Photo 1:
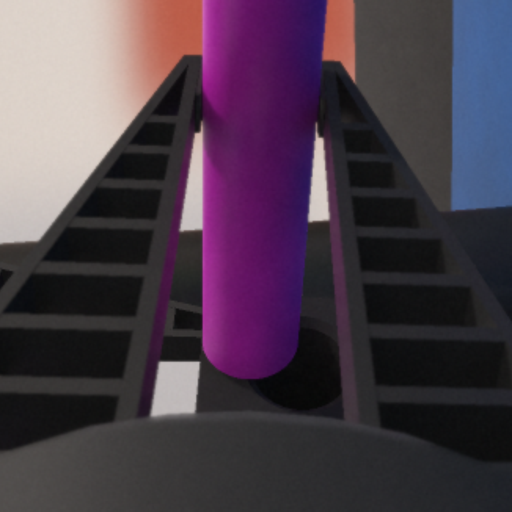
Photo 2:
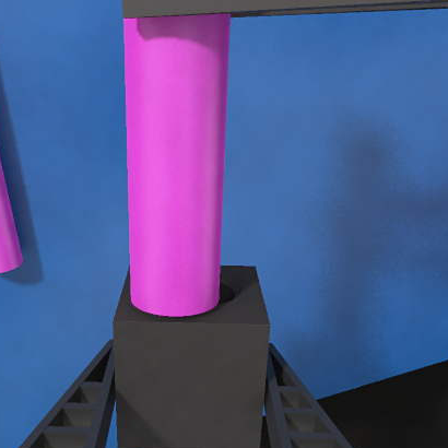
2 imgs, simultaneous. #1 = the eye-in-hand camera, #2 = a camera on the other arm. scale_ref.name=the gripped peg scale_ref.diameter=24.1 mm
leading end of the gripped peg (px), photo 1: (250, 338)
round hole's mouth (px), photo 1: (300, 361)
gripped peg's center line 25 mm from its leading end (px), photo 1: (253, 267)
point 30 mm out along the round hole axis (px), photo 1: (308, 276)
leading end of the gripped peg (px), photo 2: (174, 298)
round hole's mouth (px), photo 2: (193, 287)
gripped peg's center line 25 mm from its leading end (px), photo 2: (175, 208)
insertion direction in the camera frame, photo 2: [-0.03, 0.90, 0.43]
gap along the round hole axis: 1.7 mm
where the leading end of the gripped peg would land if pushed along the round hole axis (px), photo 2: (174, 303)
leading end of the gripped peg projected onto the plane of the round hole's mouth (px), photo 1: (250, 343)

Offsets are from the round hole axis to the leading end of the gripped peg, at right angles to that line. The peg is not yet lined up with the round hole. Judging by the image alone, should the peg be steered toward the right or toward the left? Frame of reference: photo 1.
Toward the right

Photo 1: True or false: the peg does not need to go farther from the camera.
True

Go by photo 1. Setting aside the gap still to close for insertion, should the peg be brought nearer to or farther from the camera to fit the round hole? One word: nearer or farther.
nearer
